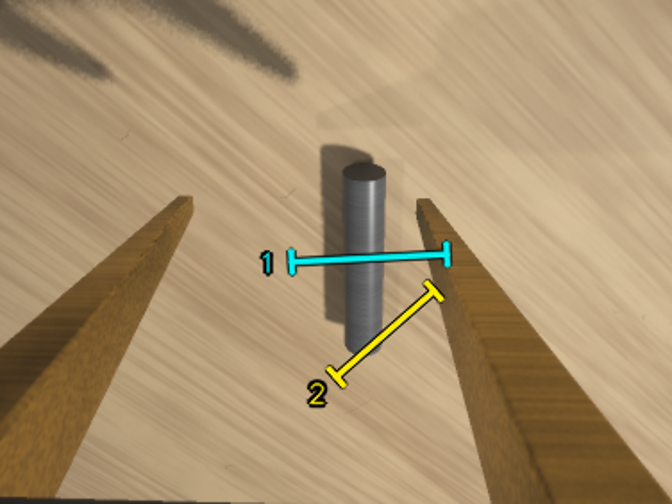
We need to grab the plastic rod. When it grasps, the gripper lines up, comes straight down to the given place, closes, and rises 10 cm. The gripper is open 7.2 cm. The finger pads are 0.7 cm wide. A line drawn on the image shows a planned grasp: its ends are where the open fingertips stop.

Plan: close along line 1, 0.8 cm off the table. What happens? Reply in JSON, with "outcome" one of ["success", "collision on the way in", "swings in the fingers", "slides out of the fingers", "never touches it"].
{"outcome": "success"}
